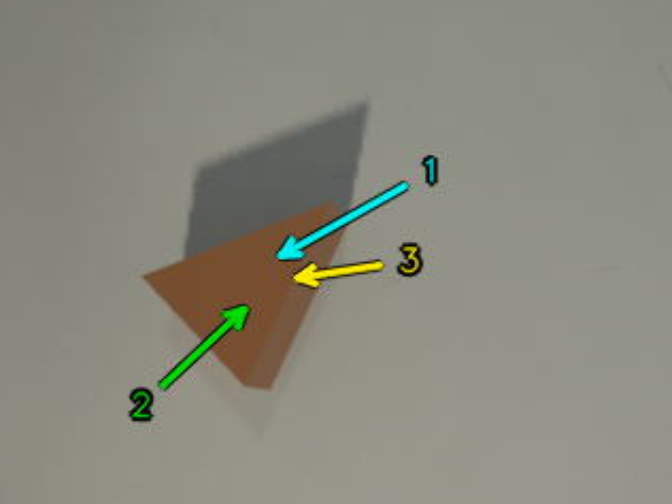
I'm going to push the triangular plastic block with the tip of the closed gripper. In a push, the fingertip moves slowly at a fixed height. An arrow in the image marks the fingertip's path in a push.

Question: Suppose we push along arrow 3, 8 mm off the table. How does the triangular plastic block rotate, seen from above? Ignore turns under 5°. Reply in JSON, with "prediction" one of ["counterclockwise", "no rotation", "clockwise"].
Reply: {"prediction": "counterclockwise"}
